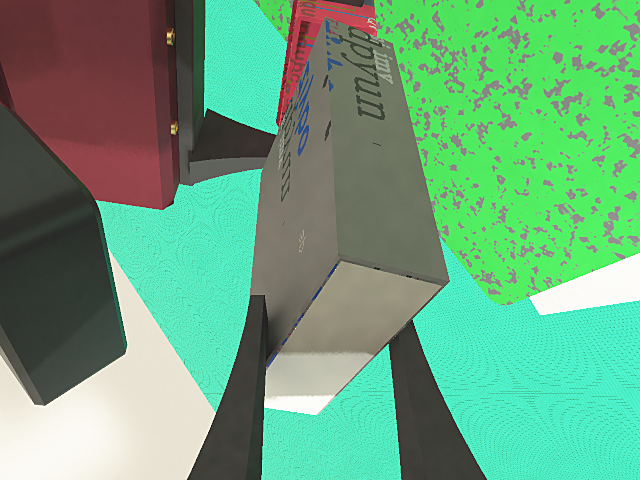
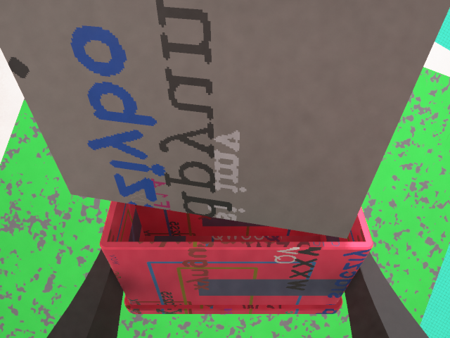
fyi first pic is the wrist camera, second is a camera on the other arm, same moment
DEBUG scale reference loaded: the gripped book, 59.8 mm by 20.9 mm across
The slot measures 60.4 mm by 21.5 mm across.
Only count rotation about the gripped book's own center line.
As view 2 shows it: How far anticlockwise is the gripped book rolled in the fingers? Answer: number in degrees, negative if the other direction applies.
-22
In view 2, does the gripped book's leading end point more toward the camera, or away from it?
away
